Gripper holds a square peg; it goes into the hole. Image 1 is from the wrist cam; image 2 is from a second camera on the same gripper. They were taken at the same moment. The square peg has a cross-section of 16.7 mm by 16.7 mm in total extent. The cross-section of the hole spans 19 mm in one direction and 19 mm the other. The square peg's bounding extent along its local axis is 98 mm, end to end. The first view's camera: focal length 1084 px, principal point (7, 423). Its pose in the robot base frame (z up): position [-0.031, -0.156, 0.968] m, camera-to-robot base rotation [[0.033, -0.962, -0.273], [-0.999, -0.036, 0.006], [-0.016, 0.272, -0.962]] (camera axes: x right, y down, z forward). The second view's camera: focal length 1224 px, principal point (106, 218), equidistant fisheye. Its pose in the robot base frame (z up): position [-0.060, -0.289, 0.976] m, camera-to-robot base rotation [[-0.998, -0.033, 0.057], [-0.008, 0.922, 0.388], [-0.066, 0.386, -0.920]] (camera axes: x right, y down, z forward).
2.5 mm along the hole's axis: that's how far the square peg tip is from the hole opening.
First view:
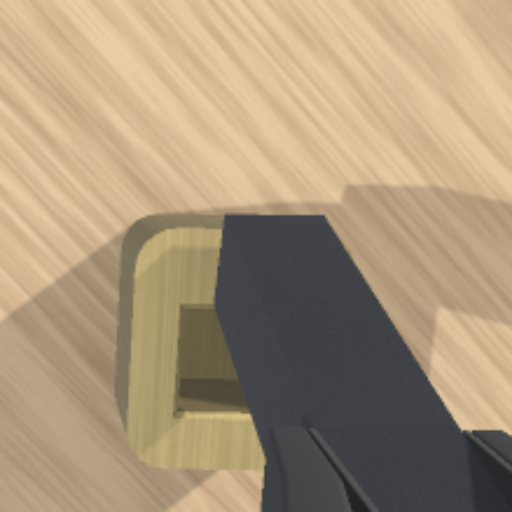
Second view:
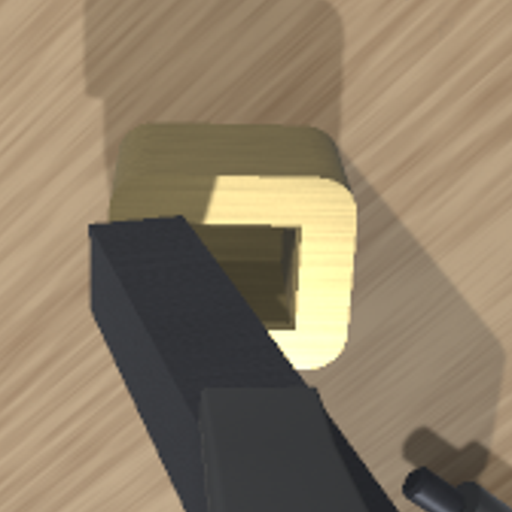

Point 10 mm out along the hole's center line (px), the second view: (242, 302)
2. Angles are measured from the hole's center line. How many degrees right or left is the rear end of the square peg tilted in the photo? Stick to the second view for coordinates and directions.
16° right.
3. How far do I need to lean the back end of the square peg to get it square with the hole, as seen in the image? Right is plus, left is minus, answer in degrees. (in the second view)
-16°
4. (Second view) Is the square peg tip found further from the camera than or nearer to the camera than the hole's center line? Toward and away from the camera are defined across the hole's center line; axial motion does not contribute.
Nearer
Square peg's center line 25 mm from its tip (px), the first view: (298, 327)
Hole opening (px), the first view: (235, 362)
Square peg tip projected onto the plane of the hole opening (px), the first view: (264, 259)
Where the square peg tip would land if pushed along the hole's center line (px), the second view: (136, 257)
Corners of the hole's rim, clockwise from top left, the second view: (188, 228), (296, 230), (290, 325), (186, 323)
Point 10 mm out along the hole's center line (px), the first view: (246, 375)
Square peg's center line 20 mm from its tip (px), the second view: (165, 313)
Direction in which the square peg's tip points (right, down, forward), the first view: [0.01, -0.53, 0.85]
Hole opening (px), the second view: (240, 277)
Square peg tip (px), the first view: (267, 260)
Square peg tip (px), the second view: (136, 263)
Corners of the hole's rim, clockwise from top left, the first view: (185, 308), (293, 311), (284, 415), (178, 413)
